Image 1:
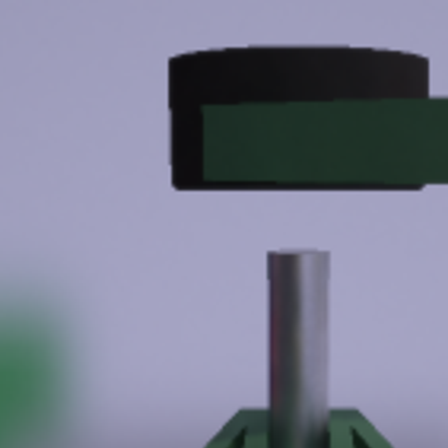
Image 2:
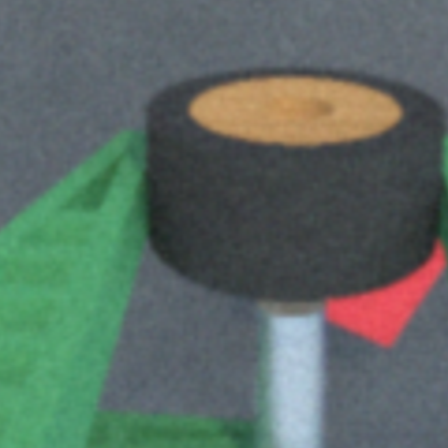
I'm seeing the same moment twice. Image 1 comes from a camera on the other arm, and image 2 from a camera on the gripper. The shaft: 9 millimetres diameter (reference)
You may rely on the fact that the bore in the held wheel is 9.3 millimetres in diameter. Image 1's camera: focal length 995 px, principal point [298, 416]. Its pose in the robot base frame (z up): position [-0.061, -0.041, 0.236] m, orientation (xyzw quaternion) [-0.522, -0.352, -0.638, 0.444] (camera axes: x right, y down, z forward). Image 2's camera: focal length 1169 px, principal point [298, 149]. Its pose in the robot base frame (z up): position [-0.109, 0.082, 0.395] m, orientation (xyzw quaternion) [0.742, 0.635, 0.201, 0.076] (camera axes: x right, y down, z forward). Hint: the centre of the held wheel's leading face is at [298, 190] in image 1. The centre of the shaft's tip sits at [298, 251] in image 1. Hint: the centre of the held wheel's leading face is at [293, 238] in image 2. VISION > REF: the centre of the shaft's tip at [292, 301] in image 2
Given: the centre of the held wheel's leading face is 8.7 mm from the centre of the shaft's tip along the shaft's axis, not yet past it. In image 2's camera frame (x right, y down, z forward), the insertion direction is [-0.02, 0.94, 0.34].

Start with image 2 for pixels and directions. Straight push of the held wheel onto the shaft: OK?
Yes. It's lined up and straight, so guide it straight on.
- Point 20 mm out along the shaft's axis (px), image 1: [298, 107]
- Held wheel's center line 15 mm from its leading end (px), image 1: [298, 79]
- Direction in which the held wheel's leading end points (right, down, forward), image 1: [0.00, 0.97, 0.23]
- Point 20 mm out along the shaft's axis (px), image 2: [294, 154]
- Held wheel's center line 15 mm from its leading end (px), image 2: [295, 125]
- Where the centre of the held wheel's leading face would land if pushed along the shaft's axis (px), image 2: [292, 301]
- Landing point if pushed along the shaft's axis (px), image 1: [298, 251]
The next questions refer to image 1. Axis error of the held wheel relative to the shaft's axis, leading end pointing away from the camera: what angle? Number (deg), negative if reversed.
0.0
